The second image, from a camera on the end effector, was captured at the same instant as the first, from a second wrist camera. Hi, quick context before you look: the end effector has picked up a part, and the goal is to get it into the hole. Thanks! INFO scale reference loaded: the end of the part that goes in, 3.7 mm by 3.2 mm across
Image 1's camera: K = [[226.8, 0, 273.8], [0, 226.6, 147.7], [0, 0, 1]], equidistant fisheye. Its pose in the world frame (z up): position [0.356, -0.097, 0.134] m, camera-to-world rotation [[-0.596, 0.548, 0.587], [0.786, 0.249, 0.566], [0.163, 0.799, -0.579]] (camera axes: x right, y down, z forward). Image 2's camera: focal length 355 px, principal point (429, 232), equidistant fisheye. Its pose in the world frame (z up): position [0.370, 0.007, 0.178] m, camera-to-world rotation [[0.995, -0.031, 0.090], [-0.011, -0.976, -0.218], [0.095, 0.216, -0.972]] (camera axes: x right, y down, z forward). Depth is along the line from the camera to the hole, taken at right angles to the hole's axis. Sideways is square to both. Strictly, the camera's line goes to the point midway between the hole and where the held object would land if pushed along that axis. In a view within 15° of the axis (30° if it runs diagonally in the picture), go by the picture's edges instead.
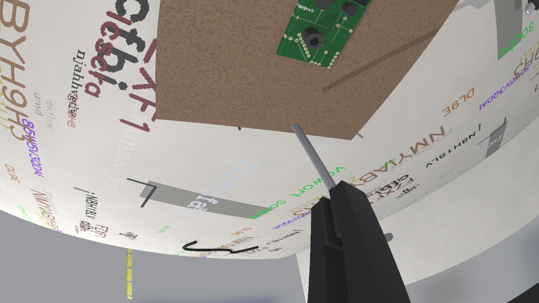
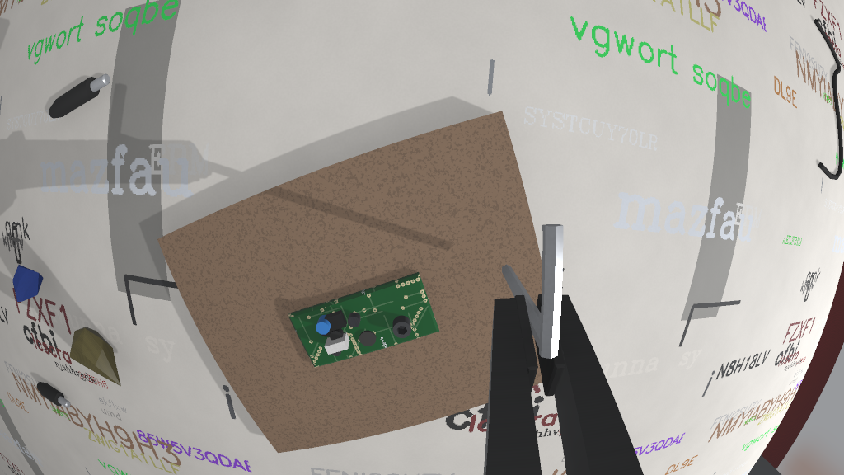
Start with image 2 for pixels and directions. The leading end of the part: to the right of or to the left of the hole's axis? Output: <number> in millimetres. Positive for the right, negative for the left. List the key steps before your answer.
Tip at (506, 269), hole at (402, 330)
Gap along the axis ≈ 1.4 mm
Pushed straight in, it lands at (505, 268)
Its miss has a component of 120.0 px to the right
Scale that way ≈ 2.85 px/mm
Offset = 120.0 / 2.85 = 42.1 mm
=> 42.1

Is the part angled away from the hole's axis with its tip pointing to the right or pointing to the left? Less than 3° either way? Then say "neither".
right

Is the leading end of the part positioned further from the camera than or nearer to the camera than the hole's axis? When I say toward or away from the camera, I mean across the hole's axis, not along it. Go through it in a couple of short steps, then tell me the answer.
Image 2: tip at (506, 269), hole at (402, 330)
Image 1: tip at (294, 125), hole at (314, 41)
Let g be the gap along the axis, d the offset away from image 2's camera, and s the offset to the right in image 2
s ≈ 42.0 mm
In image 2 it looks -18.4 mm out along the axis: 0.47 g + 0.83 d - 0.3 s = -18.4
In image 1 it looks 27.6 mm out along the axis: 0.54 g - 0.66 d + 0.52 s = 27.6
Solving: g = 1.3 mm, d = -7.7 mm
=> nearer

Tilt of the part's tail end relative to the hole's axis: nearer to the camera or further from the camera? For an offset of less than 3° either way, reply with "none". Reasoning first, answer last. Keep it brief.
Tip at (506, 269)
50 mm back along its center line: (535, 321)
If it were straight, that would be at (571, 338)
The difference has a component of 28.3 px nearer to the camera
At about 3.71 px/mm, that's 28.3 / 3.71 = 7.6 mm
Its tail end leans asin(7.6 / 50) = 9° that way, so its tip points further from the camera
=> nearer

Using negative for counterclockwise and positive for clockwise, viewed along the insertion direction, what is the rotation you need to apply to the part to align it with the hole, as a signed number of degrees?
-15°

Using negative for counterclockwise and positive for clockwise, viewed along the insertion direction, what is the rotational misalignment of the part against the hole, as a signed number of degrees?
+15°
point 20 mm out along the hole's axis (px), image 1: (335, 73)
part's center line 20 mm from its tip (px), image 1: (313, 156)
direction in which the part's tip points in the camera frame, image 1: [-0.34, -0.71, 0.62]
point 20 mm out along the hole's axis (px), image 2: (403, 360)
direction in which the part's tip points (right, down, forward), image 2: [0.08, -0.12, 0.99]
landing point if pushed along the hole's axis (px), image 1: (294, 123)
